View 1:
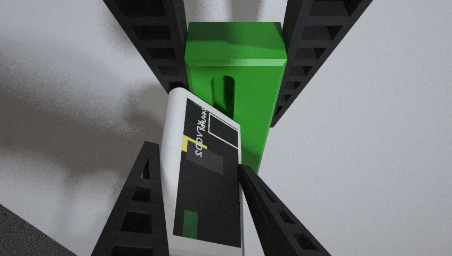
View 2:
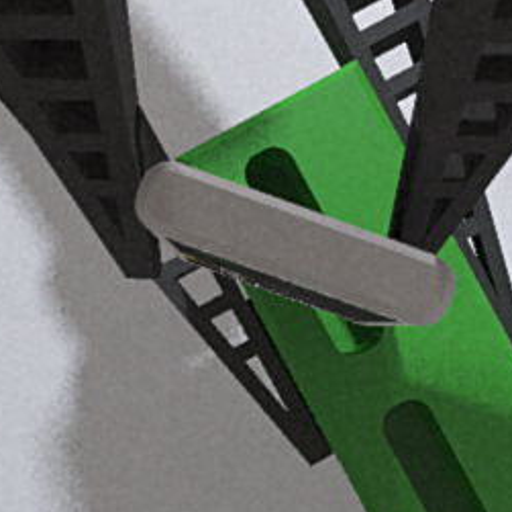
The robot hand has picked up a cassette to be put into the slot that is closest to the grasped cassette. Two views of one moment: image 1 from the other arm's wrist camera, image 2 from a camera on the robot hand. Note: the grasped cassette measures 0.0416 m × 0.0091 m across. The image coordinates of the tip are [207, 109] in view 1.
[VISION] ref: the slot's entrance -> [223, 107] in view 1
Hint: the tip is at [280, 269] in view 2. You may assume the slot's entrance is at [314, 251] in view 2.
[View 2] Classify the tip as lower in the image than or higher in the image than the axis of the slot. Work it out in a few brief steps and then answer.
Tip at [280, 269], slot at [314, 251]
Gap along the axis ≈ 1.3 mm
Pushed straight in, it lands at [280, 270]
Its miss has a component of 19.1 px down in the image
Scale that way ≈ 5.34 px/mm
Offset = 19.1 / 5.34 = 3.6 mm
Answer: lower
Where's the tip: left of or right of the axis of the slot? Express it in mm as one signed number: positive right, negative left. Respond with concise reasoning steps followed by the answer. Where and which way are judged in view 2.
Tip at [280, 269], slot at [314, 251]
Gap along the axis ≈ 1.3 mm
Pushed straight in, it lands at [280, 270]
Its miss has a component of 33.6 px left
Scale that way ≈ 5.32 px/mm
Offset = 33.6 / 5.32 = 6.3 mm
Answer: -6.3
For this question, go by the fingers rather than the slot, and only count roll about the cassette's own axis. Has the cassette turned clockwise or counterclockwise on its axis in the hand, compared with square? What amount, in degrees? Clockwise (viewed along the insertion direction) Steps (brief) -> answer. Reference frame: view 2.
Across its tip, its midline runs from [182, 234] to [378, 305]
Square in the fingers, that would run from [176, 269] to [384, 269]
So it's rolled about 20° clockwise
Answer: clockwise, 20 deg
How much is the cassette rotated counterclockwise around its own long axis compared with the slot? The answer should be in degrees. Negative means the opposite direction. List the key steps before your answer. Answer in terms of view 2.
Across its tip, its midline runs from [182, 234] to [378, 305]
Matched to the slot, that would run from [230, 178] to [330, 361]
So it's rolled about 42° counterclockwise
Answer: +42
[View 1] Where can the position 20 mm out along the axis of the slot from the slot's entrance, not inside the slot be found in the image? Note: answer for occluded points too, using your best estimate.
[223, 144]
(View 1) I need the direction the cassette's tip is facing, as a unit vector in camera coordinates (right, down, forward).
[0.00, -0.84, 0.54]
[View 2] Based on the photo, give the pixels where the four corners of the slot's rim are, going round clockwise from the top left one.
[236, 164], [283, 138], [391, 337], [345, 363]
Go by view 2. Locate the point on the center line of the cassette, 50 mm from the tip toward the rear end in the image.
[292, 250]
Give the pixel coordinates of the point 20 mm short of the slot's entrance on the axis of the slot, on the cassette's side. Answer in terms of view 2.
[321, 242]
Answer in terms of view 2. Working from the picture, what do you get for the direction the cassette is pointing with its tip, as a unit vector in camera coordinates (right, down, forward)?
[-0.03, 0.02, 1.00]
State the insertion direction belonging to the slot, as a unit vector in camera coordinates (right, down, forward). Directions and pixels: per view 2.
[-0.03, 0.02, 1.00]
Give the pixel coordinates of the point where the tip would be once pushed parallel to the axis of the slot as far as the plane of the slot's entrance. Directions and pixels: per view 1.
[207, 107]
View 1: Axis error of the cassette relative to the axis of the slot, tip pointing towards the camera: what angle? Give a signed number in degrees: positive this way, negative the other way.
0
